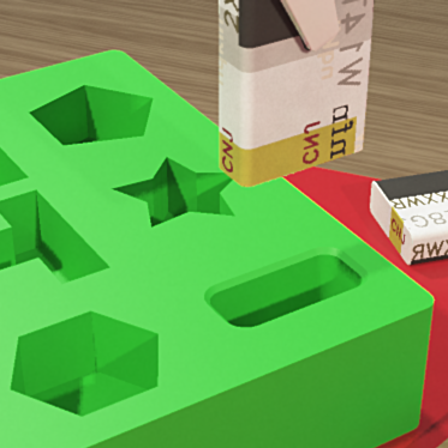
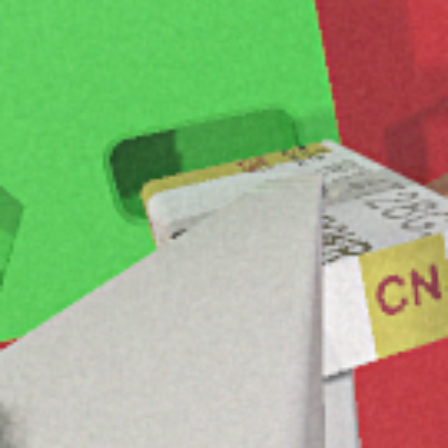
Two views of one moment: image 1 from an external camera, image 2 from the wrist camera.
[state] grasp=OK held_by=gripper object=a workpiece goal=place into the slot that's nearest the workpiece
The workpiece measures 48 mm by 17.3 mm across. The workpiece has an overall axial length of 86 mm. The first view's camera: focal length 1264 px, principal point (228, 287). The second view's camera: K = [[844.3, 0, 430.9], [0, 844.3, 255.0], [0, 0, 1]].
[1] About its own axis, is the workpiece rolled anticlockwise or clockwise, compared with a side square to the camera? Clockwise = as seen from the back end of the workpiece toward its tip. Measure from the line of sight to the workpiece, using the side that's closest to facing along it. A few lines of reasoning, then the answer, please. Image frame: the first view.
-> Across its tip, its midline runs from (230, 177) to (350, 139)
Square to the camera, that would run from (219, 155) to (364, 160)
So it's rolled about 35° anticlockwise
So: anticlockwise
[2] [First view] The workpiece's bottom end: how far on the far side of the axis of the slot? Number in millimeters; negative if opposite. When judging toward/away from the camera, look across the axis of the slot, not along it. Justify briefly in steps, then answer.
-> The first view: tip at (291, 157), slot at (287, 285)
The second view: tip at (249, 194), slot at (211, 163)
Let g be the gap along the axis, d the offset away from the first view's camera, and s the offset to the right in the first view
s ≈ 0.1 mm
In the first view it looks 41.8 mm out along the axis: 0.81 g + 0.59 d = 41.8
In the second view it looks 1.3 mm across the axis (right is positive): 0.91 d + 0.42 s = 1.3
Solving: g = 50.6 mm, d = 1.4 mm
So: 1.4
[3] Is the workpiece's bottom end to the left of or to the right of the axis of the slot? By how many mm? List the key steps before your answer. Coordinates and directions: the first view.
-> Tip at (291, 157), slot at (287, 285)
Gap along the axis ≈ 50.7 mm
Pushed straight in, it lands at (287, 283)
Its miss has a component of 0.3 px to the right
Scale that way ≈ 2.87 px/mm
Offset = 0.3 / 2.87 = 0.1 mm
So: right, 0.1 mm
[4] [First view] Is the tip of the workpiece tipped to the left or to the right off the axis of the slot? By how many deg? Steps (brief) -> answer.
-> Tip at (291, 157)
30 mm back along its center line: (295, 74)
If it were straight, that would be at (294, 74)
The difference has a component of 0.2 px to the right
At about 3.21 px/mm, that's 0.2 / 3.21 = 0.1 mm
Its back end leans asin(0.1 / 30) = 0° that way
So: 0 degrees
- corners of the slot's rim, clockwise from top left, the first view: (202, 292), (330, 246), (369, 278), (239, 328)
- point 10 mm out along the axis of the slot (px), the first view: (287, 262)
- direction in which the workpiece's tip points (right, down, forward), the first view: [0.00, 0.81, 0.59]
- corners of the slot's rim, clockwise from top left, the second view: (104, 144), (293, 104), (308, 180), (127, 224)
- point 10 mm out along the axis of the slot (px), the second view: (217, 169)
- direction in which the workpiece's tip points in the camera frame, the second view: [-0.40, -0.27, 0.88]
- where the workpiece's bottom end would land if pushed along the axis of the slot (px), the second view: (214, 159)
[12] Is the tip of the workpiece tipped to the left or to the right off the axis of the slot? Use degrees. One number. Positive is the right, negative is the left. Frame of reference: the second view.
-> 0
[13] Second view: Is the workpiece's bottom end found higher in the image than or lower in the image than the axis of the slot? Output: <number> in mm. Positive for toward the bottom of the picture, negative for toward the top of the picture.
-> -1.2
